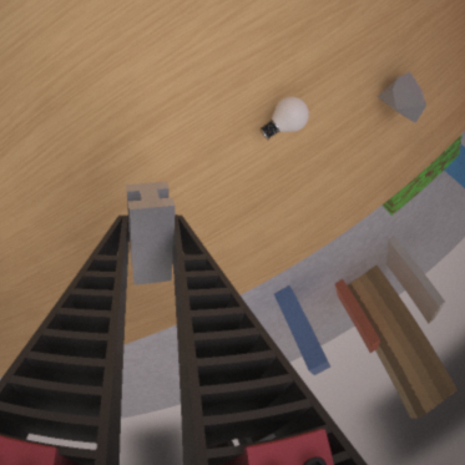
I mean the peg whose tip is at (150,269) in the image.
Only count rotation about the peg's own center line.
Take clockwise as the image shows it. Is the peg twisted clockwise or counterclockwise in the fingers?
Counterclockwise
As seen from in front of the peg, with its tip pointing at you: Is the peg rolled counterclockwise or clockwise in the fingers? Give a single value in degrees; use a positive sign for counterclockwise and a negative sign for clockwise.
-8
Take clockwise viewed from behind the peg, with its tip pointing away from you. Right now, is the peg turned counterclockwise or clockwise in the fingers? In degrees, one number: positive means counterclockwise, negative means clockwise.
8
